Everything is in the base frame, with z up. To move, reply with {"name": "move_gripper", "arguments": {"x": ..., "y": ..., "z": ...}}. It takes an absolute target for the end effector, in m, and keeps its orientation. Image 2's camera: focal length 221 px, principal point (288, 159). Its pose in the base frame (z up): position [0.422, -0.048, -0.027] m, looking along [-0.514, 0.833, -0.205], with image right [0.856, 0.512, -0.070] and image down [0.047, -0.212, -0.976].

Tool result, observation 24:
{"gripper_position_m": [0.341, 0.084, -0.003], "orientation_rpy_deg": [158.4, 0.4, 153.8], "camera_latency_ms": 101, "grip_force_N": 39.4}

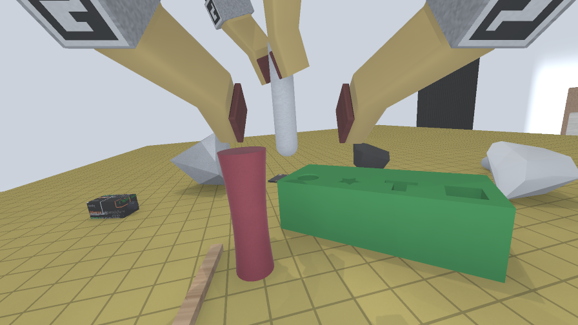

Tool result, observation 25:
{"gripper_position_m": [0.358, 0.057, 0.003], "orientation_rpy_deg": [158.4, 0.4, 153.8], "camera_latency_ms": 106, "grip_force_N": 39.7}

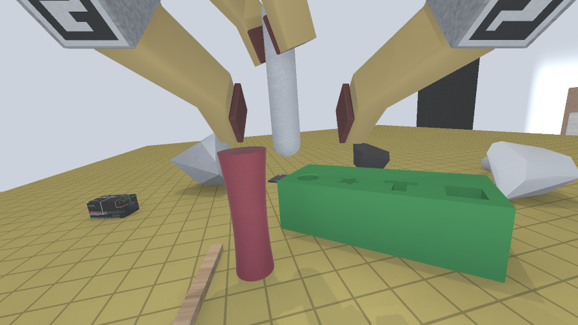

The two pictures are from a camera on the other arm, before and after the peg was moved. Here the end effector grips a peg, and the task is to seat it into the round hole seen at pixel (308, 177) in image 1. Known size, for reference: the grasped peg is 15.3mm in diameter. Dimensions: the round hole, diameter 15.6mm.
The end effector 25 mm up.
{"name": "move_gripper", "arguments": {"x": 0.358, "y": 0.057, "z": 0.028}}
